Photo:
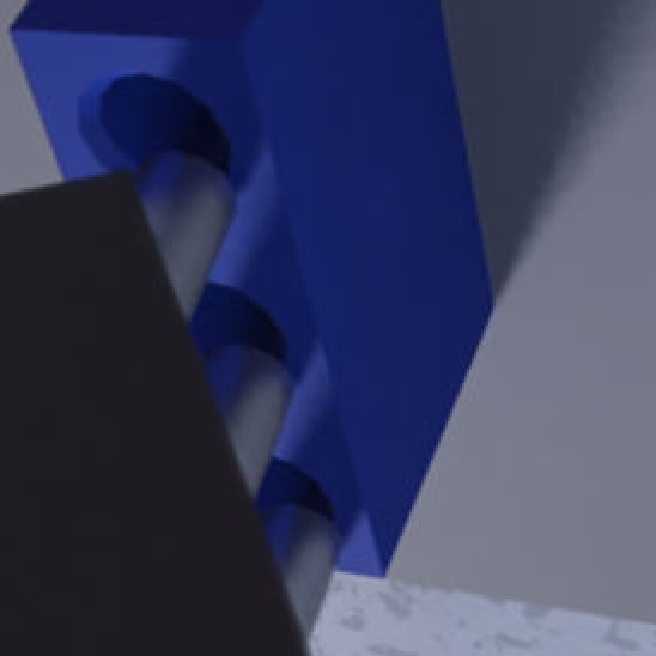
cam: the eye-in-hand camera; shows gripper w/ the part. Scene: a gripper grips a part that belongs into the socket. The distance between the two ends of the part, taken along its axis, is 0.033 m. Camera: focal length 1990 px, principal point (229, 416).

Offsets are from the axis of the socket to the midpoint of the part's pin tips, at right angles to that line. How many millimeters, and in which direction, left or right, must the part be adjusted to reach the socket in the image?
2.3 mm, left

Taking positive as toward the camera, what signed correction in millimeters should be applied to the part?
+1.2 mm

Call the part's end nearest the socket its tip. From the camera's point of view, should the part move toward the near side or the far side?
Toward the near side.

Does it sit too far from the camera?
Yes.

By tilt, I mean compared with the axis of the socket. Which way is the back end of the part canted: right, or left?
It's canted right.

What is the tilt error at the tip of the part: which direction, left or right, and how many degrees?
Left, 3°
